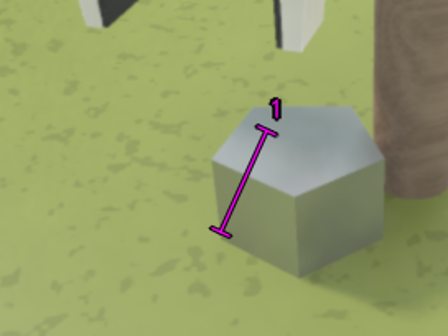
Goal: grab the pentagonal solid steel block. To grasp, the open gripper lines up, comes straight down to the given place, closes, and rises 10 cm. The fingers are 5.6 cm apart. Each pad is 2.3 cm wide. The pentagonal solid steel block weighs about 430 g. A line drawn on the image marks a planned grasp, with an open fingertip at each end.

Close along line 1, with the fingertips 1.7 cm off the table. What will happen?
It's held firmly, and lifts cleanly.
